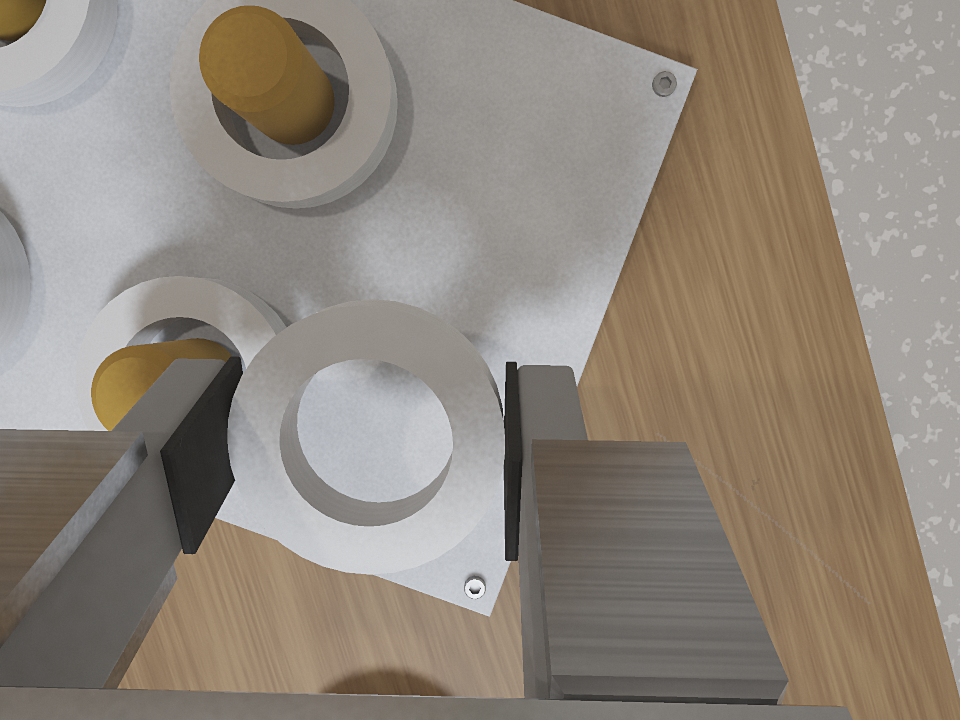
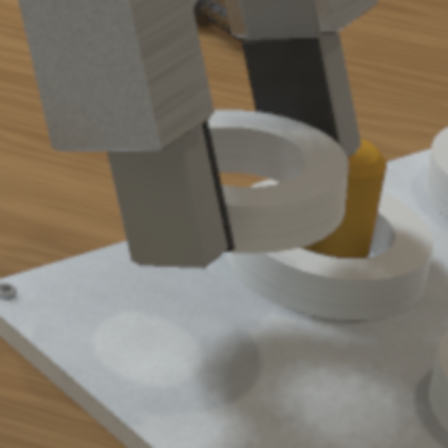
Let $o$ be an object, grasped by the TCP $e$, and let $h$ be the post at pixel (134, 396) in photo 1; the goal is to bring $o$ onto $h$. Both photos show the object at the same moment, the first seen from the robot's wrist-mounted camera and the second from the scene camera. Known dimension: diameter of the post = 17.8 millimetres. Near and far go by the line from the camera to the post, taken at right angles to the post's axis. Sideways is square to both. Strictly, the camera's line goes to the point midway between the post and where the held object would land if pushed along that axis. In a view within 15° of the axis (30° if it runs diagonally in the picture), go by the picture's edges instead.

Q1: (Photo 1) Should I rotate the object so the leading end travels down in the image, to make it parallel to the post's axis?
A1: Yes
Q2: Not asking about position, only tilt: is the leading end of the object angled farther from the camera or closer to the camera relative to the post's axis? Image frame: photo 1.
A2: Closer
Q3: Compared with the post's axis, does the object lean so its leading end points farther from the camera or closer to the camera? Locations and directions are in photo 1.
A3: Closer
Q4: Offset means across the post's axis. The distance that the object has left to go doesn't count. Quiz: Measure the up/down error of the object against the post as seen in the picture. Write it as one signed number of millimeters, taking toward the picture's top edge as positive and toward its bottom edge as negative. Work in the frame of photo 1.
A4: -22.2 mm
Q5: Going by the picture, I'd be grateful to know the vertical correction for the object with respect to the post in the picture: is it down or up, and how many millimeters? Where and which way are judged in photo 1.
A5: Up, 22.2 mm
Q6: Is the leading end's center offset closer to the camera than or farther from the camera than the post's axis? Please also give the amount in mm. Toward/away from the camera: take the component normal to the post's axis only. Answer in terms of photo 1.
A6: Closer, 37.4 mm
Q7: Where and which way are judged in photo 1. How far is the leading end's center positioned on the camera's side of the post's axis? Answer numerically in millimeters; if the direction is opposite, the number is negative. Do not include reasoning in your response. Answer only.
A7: +37.4
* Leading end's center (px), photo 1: (376, 426)
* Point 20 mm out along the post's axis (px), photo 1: (68, 414)
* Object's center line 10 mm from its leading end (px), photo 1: (366, 443)
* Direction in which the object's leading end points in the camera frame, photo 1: [0.01, -0.18, 0.98]
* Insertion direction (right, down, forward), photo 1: [0.01, -0.08, 1.00]
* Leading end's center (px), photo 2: (234, 202)
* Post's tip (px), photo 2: (347, 149)
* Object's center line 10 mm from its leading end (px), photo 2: (237, 158)
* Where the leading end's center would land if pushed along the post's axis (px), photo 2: (232, 217)
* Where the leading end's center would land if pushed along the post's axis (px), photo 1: (379, 423)
